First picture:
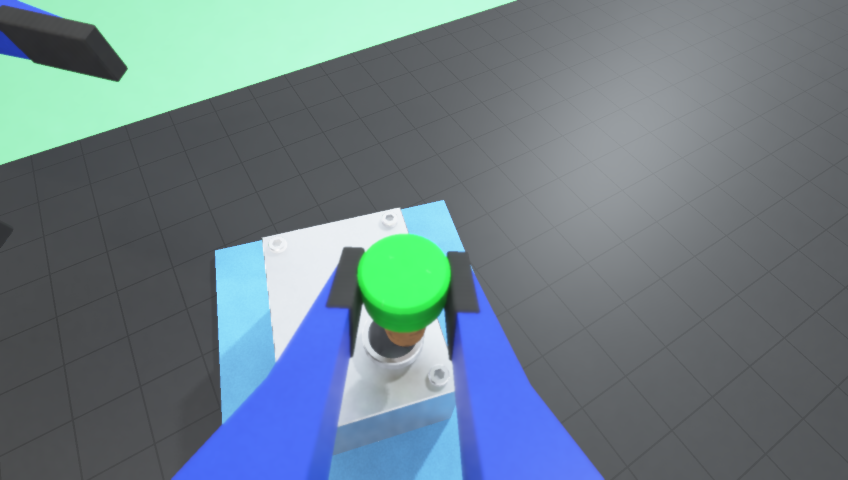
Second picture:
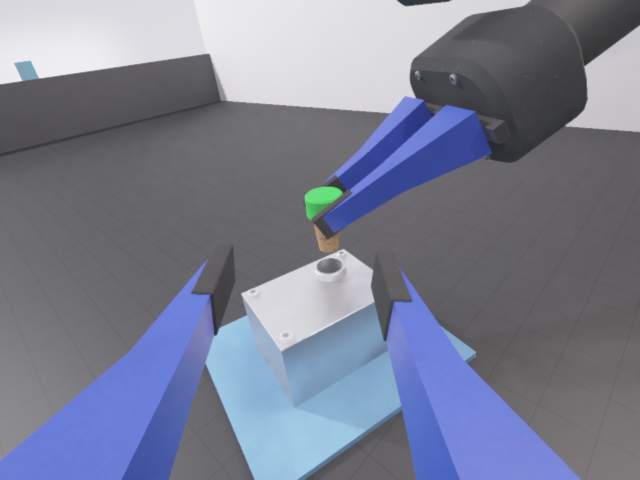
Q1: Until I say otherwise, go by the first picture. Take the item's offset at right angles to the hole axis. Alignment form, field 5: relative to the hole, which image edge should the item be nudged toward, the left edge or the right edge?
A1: Left edge
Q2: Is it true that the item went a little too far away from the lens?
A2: No
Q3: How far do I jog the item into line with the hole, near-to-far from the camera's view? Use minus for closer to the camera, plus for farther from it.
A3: +2 mm
